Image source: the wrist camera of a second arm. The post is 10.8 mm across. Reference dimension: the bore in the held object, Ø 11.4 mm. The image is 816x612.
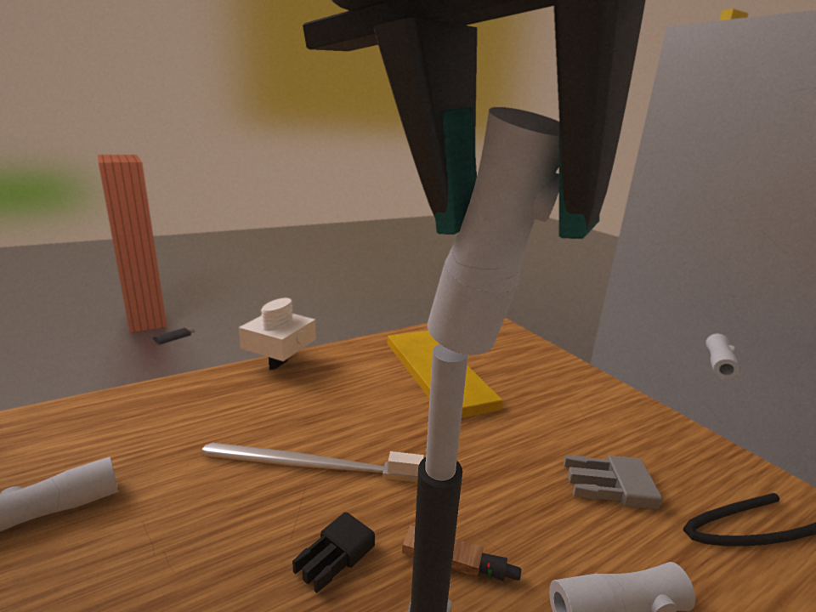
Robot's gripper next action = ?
Swing the held object's back end 11° left and 6° away from the camera, pivoting on its leading end. Move the held object 3 mm left and 1 mm away from the camera. Then guide it straight on.
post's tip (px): (450, 352)
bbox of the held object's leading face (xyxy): [427, 311, 494, 355]
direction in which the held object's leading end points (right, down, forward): [-0.20, 0.80, 0.56]
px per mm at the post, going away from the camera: 1.8
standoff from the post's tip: 8 mm
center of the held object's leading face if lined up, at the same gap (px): (452, 329)
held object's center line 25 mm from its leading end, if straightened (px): (468, 253)
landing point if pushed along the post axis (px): (458, 354)
